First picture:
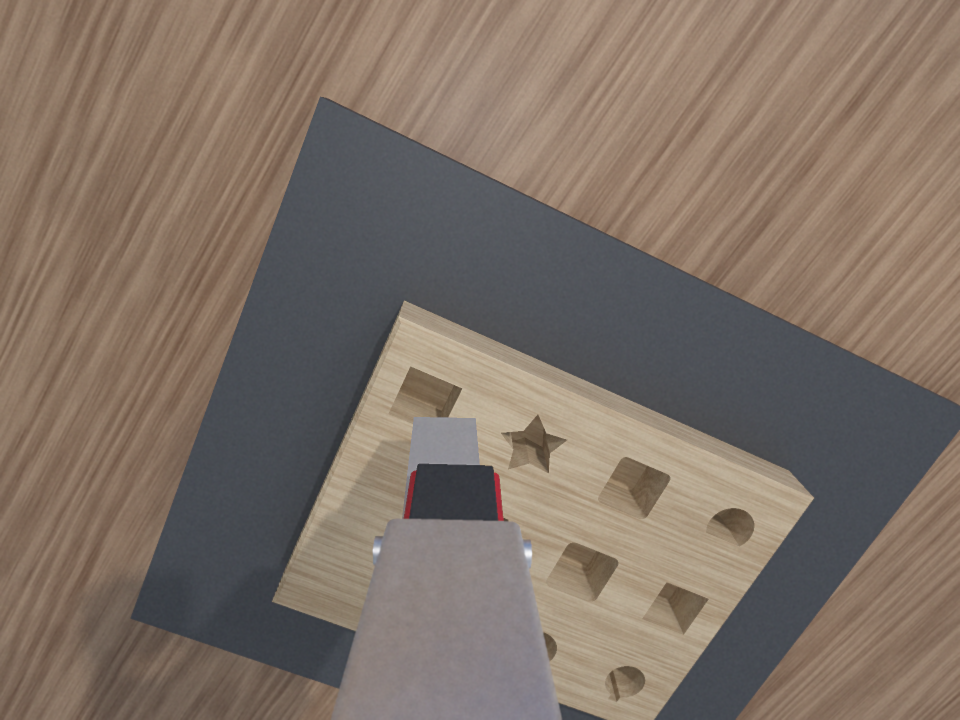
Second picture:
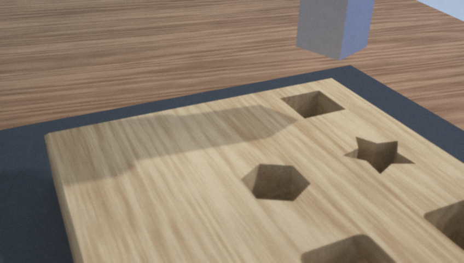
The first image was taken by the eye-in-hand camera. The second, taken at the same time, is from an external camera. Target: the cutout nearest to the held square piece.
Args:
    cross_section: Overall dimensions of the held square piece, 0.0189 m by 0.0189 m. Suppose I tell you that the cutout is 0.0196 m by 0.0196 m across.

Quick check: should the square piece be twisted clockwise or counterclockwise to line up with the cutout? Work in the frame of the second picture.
clockwise
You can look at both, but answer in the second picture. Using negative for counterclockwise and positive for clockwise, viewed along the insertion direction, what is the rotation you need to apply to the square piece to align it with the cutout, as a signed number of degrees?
+23°
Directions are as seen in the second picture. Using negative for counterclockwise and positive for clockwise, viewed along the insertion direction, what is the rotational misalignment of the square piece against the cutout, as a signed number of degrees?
-23°
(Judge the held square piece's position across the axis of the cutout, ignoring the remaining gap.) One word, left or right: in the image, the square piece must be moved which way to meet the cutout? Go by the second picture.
left
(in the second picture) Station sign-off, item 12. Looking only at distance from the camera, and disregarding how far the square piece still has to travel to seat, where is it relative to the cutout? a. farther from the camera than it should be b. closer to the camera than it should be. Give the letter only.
b
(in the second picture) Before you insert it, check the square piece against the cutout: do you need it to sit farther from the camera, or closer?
Farther
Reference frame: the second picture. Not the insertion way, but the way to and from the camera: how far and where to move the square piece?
6.3 mm farther from the camera
